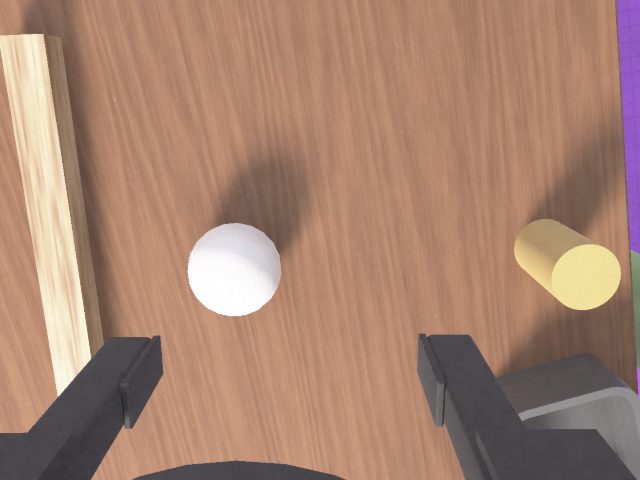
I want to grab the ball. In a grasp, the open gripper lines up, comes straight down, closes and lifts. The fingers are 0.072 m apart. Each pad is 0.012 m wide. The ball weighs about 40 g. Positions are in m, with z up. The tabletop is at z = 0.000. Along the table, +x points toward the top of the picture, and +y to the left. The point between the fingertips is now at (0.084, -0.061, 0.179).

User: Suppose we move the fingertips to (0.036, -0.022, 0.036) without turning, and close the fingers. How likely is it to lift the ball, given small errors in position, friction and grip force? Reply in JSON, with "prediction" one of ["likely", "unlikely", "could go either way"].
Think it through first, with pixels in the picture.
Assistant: Open fingertips: (166, 320) and (299, 319)
Their height above the table: 0.036 m
Way in: clear.
The fingers overlap it by 0.005 m from their tips.
They only catch its edge, so the first finger pushes it aside.
Answer: {"prediction": "unlikely"}
